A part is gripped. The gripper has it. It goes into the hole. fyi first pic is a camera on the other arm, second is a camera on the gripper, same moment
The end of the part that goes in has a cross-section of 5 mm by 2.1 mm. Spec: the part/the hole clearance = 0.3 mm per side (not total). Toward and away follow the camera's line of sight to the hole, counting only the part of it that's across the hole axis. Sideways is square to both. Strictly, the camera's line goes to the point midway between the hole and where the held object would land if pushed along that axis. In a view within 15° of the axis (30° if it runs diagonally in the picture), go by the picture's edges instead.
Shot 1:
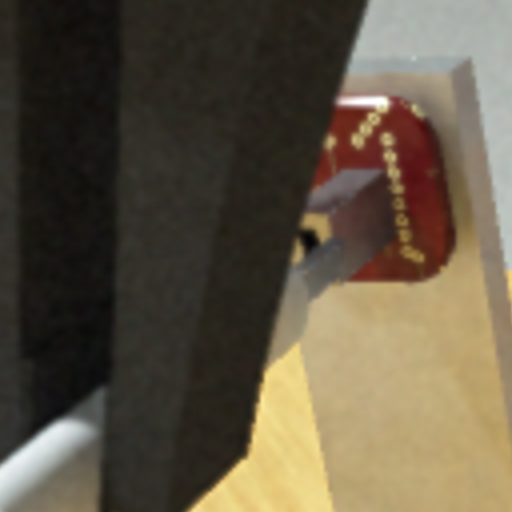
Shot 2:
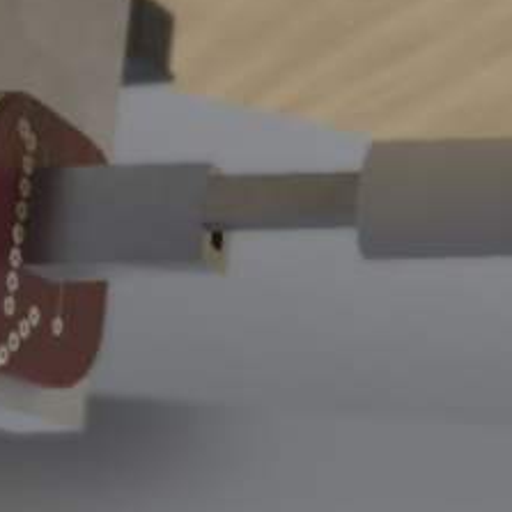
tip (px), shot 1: (336, 255)
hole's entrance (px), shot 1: (311, 250)
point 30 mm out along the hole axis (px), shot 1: (173, 361)
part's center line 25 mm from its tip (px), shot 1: (230, 344)
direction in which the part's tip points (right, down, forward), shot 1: [0.39, -0.36, 0.85]
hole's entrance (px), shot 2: (218, 219)
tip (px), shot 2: (207, 203)
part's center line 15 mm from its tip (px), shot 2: (379, 199)
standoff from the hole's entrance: 0.3 mm
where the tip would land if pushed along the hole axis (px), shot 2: (204, 203)
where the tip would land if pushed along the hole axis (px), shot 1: (337, 255)
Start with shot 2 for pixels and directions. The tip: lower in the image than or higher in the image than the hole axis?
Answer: higher
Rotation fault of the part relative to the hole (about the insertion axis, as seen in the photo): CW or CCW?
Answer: CW
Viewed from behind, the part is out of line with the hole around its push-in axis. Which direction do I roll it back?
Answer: Counterclockwise
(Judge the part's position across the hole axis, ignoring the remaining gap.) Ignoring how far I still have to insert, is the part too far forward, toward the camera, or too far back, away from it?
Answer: It's too far forward.
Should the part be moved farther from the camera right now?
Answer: Yes
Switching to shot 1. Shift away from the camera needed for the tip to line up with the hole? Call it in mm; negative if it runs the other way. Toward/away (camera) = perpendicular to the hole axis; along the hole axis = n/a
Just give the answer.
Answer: 2.6
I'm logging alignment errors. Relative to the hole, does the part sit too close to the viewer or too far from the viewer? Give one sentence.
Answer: It sits too close to the viewer.
